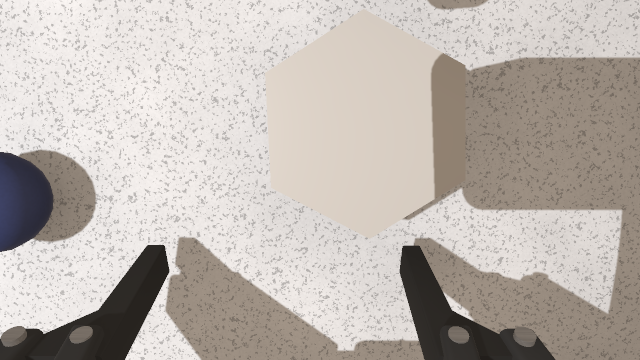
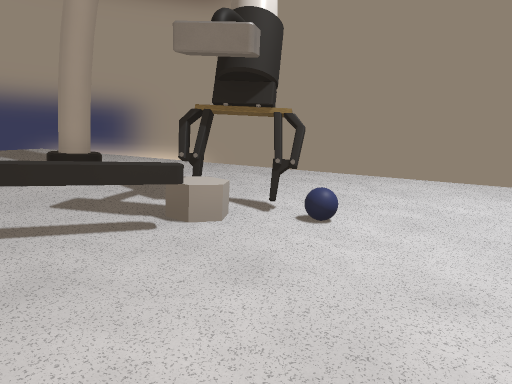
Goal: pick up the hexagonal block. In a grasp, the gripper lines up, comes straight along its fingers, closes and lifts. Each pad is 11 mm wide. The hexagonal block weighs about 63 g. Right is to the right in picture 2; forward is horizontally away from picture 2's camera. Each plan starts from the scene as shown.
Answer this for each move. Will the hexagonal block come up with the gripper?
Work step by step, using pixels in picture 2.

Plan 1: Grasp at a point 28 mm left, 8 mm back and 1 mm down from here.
Open fingertips: [168, 194] and [241, 201]
Their height above the table: 10 mm
Way in: clear.
The fingers overlap it by 14 mm from their tips.
They only catch its edge, so the first finger pushes it aside.
Answer: No

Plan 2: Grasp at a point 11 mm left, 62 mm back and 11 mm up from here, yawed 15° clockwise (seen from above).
Open fingertips: [178, 191] and [256, 203]
Their height above the table: 22 mm
Way in: a finger hits the hexagonal block at [184, 180].
Answer: No

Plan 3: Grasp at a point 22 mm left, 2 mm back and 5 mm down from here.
Open fingertips: [175, 198] and [246, 204]
Their height above the table: 6 mm
Way in: clear.
Between the pads: nothing. They close 2 mm to the side of it.
Answer: No

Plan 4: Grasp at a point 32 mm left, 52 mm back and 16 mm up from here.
Open fingertips: [151, 185] and [234, 191]
Their height above the table: 27 mm
Way in: clear.
The fingers overlap it by 7 mm from their tips.
Width at the pads: 50 mm
Once gripped, the pads press on it head-on.
Weight: about 63 g
Center of mass: [198, 197]
The pads can hold that.
Answer: Yes

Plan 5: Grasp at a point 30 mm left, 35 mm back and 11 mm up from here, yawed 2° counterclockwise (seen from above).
Open fingertips: [158, 188] and [237, 194]
Their height above the table: 21 mm
Way in: clear.
The fingers overlap it by 13 mm from their tips.
Width at the pads: 50 mm
Once gripped, the pads press on it head-on.
Weight: about 63 g
Center of mass: [198, 197]
The pads can hold that.
Answer: Yes
